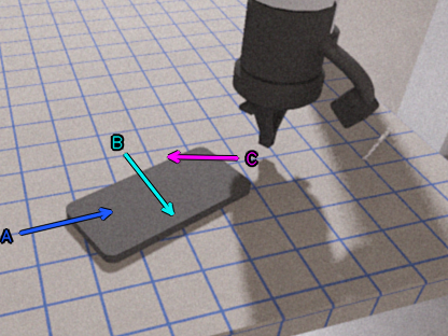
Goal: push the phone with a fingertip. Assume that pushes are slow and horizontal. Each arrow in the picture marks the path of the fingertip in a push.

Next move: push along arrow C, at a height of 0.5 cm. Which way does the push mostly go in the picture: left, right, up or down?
left

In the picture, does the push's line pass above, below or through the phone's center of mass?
Above it

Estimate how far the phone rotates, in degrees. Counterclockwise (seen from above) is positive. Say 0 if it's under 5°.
23
